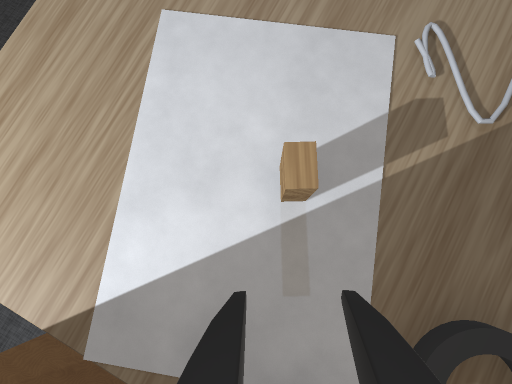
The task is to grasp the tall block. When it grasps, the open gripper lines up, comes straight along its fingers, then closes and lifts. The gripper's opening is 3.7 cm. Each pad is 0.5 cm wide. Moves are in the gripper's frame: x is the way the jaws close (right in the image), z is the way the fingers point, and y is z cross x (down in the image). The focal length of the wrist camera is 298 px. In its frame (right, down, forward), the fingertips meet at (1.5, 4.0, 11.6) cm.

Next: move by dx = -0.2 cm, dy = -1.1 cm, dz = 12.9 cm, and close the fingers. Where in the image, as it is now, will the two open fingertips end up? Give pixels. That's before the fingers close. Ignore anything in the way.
(251, 143) and (301, 142)

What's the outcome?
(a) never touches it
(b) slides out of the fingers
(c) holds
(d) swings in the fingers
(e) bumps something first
e

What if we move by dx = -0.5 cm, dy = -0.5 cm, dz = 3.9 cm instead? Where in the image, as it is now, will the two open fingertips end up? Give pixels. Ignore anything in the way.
(238, 224) and (313, 223)

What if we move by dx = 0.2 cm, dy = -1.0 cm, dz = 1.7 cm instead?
(251, 246) and (339, 244)

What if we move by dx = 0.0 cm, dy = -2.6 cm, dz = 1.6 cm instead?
(244, 218) and (339, 216)

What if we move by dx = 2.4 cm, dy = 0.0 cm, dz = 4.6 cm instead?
(296, 222) and (368, 221)

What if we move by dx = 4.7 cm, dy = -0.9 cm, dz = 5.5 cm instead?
(338, 197) and (409, 195)

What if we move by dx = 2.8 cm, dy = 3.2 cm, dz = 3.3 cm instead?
(303, 285) and (373, 284)
